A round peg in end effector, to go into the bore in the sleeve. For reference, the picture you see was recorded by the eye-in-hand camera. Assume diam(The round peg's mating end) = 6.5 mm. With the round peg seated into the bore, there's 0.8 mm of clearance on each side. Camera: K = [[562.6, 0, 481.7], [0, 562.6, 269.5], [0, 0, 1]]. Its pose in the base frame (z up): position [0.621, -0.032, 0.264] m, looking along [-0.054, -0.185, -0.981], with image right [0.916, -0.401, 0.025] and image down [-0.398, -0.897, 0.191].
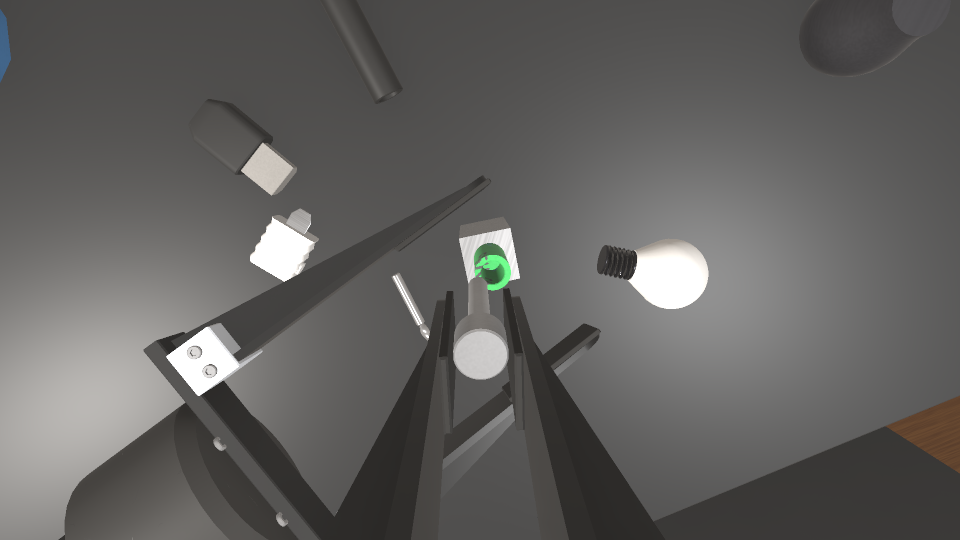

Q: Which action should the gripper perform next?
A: Tilt the round peg's rear end 6° up in the image, pivoting on its leading end. Shift the round peg 5.2 mm right and 4.2 mm up in the image. Then guide it straight in.
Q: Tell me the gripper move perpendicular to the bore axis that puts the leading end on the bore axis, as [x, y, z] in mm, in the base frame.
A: [6.5, 1.8, 0.0]
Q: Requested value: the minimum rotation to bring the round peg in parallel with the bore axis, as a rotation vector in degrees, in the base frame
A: [-5, 3, 0]
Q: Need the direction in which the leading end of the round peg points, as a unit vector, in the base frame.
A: [0.04, 0.09, -0.99]
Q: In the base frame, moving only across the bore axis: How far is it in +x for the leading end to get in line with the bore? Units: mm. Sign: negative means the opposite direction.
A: 6.5
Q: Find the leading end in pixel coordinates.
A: (477, 286)
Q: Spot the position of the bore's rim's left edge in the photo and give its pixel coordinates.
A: (481, 272)
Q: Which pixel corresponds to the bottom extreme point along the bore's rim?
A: (492, 284)
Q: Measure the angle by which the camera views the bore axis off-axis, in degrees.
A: 12°
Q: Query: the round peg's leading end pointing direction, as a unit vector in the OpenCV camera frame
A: [-0.02, -0.29, 0.96]
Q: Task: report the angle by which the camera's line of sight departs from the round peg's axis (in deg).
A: 19°
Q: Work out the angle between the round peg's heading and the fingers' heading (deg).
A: 0°
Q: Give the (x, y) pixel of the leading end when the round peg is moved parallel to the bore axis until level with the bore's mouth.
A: (477, 284)
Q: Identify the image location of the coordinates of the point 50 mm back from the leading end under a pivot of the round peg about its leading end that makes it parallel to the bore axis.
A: (481, 329)
